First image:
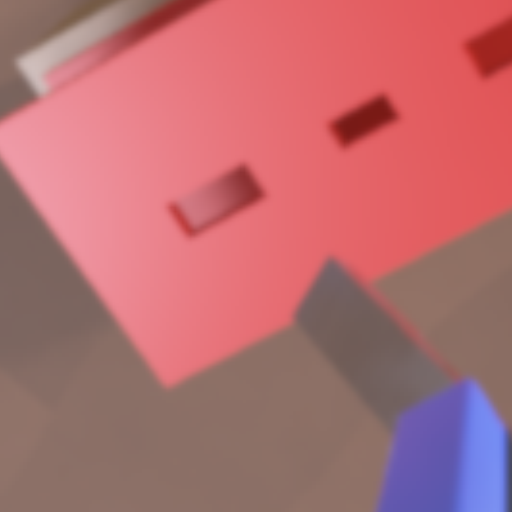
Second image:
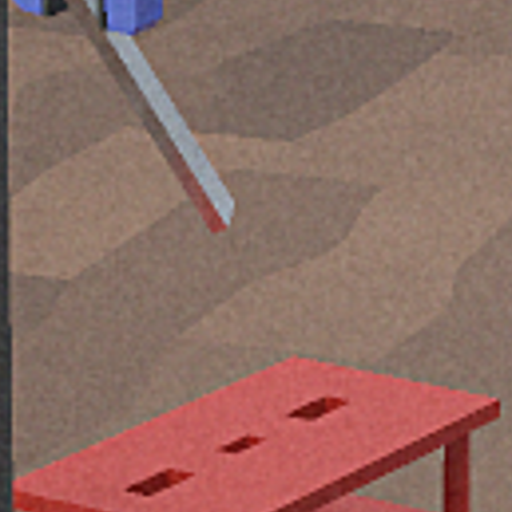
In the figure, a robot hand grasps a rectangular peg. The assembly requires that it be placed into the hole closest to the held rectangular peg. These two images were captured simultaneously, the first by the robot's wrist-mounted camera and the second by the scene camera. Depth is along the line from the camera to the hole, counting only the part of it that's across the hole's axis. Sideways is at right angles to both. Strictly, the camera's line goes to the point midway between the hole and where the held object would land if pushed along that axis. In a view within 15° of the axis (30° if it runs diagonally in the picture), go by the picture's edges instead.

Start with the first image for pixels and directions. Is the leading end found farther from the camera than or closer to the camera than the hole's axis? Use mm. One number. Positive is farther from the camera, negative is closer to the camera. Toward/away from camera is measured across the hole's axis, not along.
5.9

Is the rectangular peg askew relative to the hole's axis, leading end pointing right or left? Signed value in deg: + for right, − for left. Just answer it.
-29

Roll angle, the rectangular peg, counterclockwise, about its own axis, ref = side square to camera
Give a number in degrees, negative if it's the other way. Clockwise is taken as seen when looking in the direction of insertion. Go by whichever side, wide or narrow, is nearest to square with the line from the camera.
19

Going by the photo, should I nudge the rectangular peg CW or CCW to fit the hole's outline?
Nudge it 24° CW.

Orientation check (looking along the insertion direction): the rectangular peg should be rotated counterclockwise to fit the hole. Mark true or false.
False
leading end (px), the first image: [320, 289]
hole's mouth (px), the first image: [362, 121]
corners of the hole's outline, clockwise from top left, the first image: [324, 125], [384, 92], [400, 118], [340, 150]
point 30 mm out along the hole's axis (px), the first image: [329, 205]
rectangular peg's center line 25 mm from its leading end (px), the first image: [412, 389]
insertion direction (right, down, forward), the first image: [0.03, -0.34, 0.94]
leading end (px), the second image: [223, 218]
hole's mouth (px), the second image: [241, 444]
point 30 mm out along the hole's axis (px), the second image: [240, 281]
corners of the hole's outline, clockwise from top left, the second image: [215, 449], [247, 434], [266, 439], [235, 453]
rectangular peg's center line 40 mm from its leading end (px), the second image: [108, 34]
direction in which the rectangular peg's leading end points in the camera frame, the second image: [0.47, 0.72, 0.51]
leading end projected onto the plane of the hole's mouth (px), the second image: [225, 433]
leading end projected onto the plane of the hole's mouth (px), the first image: [364, 165]

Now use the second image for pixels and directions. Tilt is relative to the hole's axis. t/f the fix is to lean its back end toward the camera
false

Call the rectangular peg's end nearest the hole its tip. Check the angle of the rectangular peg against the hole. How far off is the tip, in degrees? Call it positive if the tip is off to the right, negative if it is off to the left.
+29°
